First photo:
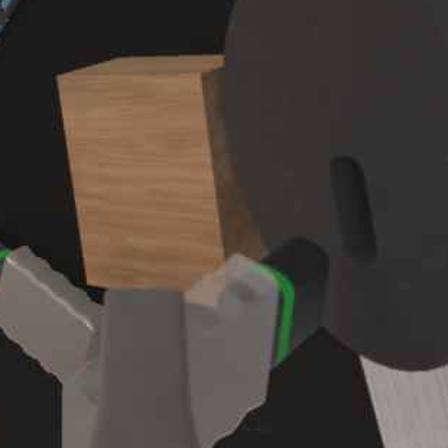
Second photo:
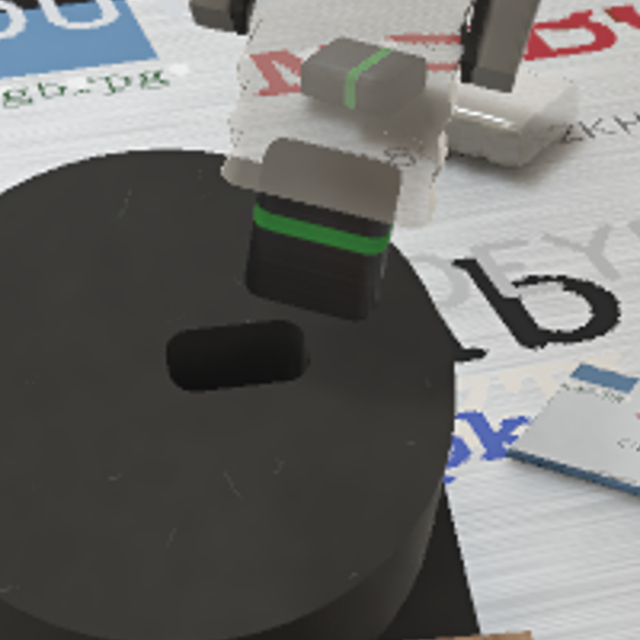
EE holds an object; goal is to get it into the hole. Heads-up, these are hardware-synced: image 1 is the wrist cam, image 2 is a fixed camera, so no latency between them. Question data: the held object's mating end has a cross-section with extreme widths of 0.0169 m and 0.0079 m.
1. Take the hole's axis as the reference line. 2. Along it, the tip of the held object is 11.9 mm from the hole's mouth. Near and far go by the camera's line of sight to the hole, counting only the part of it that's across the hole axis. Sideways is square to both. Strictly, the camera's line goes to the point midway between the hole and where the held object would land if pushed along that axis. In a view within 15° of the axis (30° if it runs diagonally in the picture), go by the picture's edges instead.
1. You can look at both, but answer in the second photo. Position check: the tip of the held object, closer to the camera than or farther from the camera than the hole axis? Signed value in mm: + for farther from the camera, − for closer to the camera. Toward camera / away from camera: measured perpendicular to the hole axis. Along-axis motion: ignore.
2.8

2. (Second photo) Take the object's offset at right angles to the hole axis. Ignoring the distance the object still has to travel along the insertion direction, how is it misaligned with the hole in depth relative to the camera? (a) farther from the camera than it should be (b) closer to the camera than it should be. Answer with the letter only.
a

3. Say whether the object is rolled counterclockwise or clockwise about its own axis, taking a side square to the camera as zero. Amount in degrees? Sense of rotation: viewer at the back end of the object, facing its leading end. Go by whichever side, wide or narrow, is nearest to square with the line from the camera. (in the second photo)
Clockwise, 7°

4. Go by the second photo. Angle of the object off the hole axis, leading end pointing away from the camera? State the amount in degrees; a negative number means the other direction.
-20

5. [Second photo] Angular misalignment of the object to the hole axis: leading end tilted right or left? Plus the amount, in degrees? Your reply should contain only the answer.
Left, 2°

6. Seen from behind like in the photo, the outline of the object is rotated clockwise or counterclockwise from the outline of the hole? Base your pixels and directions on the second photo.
clockwise
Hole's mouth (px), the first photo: (353, 208)
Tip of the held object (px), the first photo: (306, 281)
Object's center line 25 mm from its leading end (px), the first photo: (209, 362)
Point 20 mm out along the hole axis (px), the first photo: (253, 242)
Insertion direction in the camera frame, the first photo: [0.89, -0.20, 0.41]
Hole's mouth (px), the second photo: (237, 355)
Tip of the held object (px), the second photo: (311, 292)
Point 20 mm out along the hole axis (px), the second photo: (246, 266)
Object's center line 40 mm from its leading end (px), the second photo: (358, 17)
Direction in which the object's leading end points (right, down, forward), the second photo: [-0.15, 0.86, 0.48]
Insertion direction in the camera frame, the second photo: [-0.09, 0.65, 0.75]
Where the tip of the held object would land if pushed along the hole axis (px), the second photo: (303, 344)
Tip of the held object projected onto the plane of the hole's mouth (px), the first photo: (363, 259)

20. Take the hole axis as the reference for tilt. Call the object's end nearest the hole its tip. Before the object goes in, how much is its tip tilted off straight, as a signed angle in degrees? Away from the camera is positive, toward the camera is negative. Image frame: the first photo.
+15°

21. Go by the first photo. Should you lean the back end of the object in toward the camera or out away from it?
away

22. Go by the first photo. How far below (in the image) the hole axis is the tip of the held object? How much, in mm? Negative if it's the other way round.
8.4

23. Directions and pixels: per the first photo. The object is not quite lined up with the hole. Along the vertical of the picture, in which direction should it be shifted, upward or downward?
Upward
